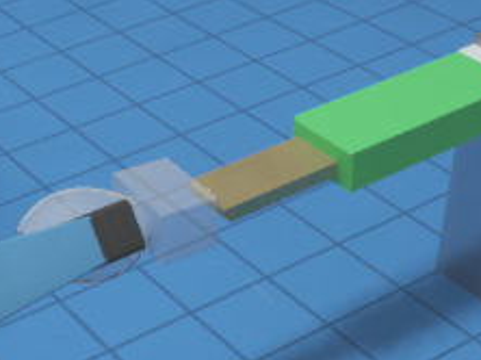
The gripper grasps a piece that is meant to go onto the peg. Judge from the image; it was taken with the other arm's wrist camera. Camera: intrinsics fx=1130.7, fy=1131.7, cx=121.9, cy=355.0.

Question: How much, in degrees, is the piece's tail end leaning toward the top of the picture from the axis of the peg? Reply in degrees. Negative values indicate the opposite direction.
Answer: +5

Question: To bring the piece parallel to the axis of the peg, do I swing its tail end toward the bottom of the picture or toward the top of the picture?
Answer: Down

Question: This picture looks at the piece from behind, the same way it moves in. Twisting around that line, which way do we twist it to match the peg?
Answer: Clockwise.

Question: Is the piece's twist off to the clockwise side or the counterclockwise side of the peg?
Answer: counterclockwise

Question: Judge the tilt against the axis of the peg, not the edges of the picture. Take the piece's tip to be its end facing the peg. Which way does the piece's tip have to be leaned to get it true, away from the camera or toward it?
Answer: Away

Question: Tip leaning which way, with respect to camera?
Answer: Toward the camera.

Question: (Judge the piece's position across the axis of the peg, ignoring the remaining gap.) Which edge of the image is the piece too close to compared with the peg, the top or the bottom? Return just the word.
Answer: top

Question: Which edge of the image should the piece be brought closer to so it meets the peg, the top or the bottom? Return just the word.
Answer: bottom

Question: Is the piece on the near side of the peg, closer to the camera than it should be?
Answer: Yes

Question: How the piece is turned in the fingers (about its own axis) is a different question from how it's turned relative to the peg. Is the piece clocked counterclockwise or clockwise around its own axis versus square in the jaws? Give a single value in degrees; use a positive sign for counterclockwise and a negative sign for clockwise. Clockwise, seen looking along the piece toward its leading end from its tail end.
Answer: -31

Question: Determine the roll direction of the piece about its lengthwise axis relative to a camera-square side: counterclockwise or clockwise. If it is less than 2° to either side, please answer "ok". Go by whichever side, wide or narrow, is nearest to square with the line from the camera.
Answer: Clockwise

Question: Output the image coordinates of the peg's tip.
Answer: [207, 202]

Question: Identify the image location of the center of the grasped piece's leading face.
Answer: [192, 201]

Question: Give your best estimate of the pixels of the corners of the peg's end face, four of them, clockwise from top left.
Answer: [191, 186], [224, 210], [224, 218], [191, 193]

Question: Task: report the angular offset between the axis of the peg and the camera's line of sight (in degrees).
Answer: 61

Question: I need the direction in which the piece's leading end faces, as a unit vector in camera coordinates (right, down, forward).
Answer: [0.90, -0.31, 0.32]

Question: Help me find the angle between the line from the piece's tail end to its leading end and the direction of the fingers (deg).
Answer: 6

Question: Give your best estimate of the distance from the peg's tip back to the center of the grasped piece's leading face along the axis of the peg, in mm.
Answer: 7.4

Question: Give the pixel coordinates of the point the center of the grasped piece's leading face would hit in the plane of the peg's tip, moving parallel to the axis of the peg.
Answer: [217, 191]

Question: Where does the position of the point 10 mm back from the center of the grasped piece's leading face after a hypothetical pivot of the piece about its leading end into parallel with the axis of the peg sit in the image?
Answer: [157, 216]
